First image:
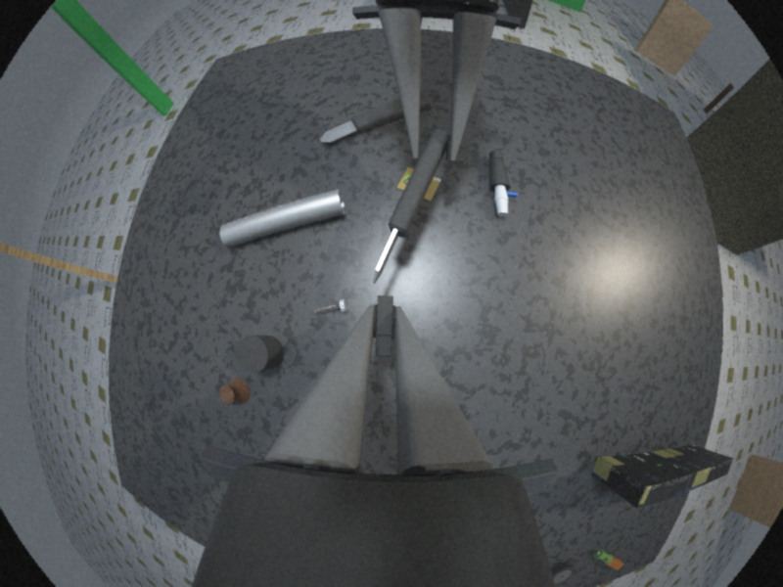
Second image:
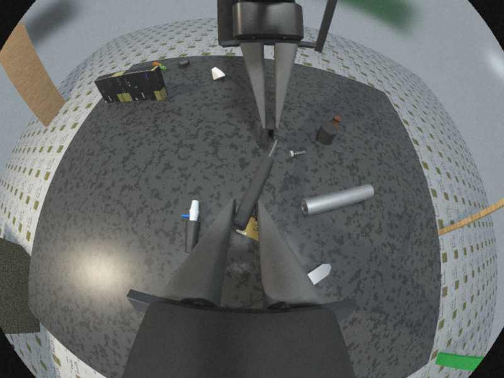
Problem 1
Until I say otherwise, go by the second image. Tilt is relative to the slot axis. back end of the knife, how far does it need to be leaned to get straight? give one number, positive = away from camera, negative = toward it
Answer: +7°
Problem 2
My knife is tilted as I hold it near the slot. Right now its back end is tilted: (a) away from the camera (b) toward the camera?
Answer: b
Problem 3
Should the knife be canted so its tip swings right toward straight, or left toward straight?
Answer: Left
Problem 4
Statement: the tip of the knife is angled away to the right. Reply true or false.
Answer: true
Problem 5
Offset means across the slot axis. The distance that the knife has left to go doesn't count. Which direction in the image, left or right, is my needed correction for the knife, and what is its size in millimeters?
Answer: Left, 7.6 mm
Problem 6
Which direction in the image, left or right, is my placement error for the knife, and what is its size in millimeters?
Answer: Right, 7.6 mm
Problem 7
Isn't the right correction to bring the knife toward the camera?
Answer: Yes
